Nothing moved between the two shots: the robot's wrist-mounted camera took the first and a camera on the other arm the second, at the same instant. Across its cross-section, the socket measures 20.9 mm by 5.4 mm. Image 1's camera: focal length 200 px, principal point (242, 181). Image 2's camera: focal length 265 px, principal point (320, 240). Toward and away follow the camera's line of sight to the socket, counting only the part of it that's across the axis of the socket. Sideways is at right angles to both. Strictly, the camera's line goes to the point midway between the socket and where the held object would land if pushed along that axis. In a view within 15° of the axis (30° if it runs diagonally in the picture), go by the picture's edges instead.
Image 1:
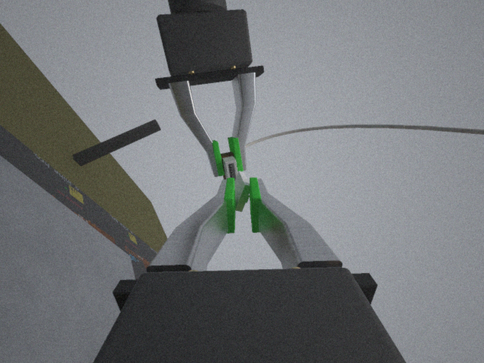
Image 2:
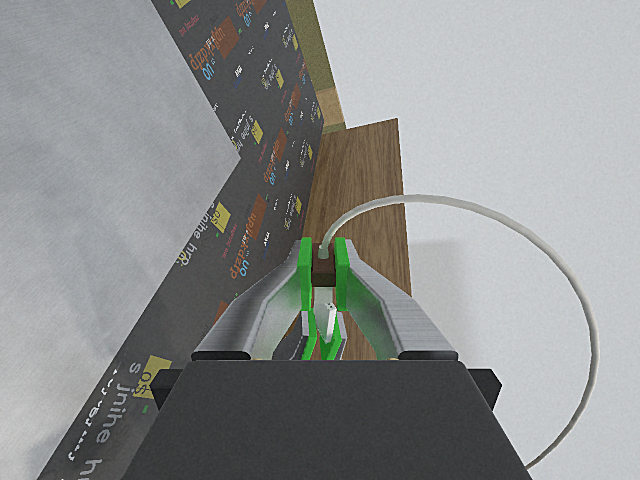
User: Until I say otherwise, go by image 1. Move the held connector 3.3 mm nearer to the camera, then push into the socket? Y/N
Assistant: No. Tilt the held connector's tail end 5° to the right, pivoting on its leading end. Roll it 27° anticlockwise, as seen from its tail end. Then make that move, and push it straight in.
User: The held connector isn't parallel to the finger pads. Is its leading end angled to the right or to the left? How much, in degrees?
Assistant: Left, 9°
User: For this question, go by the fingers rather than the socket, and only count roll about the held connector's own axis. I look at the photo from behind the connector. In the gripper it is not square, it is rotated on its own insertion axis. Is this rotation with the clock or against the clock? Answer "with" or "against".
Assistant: with
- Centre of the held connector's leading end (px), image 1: (237, 182)
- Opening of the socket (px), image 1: (232, 174)
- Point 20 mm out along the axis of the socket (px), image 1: (237, 183)
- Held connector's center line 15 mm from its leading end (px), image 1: (240, 189)
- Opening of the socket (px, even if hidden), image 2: (323, 288)
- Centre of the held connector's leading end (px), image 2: (325, 298)
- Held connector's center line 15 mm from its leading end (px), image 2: (323, 315)
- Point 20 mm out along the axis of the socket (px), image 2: (323, 311)
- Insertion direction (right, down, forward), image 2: [-0.01, -0.85, -0.53]
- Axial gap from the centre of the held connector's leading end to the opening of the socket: 11.7 mm
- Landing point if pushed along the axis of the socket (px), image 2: (325, 284)
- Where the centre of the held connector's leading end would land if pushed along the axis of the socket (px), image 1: (234, 177)
